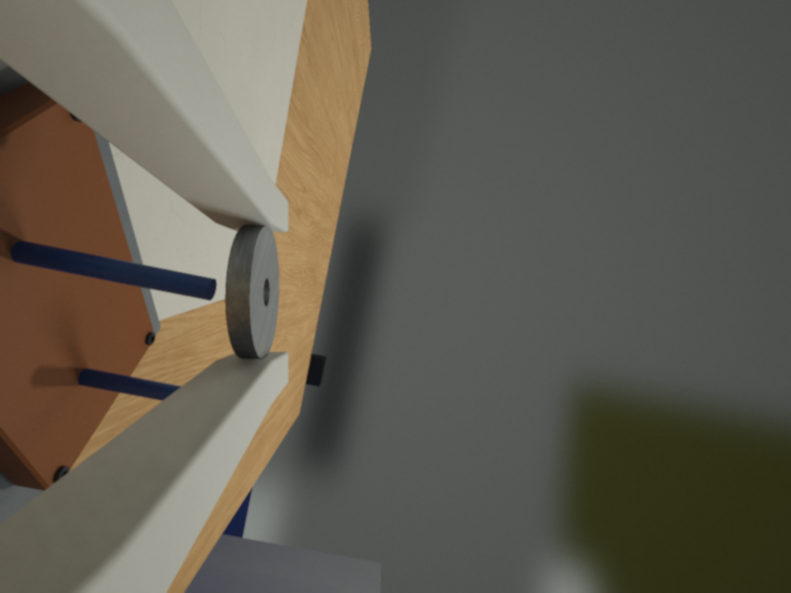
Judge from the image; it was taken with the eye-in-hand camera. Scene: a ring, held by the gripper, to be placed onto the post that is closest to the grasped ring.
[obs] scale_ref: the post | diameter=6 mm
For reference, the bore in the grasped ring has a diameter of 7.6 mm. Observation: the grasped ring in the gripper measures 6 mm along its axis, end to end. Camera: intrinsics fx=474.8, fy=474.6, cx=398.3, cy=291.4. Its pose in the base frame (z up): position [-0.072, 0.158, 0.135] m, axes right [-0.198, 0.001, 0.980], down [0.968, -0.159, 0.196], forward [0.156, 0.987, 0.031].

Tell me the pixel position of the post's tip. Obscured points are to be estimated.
(212, 289)
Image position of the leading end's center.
(245, 291)
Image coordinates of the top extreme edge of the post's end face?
(214, 278)
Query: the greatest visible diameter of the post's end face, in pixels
23 px
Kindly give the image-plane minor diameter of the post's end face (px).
8 px
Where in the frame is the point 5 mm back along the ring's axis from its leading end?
(264, 292)
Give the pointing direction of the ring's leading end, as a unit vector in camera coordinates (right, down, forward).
[-1.00, -0.03, -0.06]
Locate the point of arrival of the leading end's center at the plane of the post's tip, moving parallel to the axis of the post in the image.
(211, 285)
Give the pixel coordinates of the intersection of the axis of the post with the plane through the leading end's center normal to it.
(245, 296)
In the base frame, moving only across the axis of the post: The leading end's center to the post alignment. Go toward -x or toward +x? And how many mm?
+x, 1 mm
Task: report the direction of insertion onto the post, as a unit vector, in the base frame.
[0.00, 0.00, -1.00]
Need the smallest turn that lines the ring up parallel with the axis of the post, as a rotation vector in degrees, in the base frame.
[3, 9, 0]
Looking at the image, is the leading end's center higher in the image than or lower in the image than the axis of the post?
higher
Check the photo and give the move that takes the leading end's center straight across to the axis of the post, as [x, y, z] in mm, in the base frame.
[1.4, 0.9, 0.0]
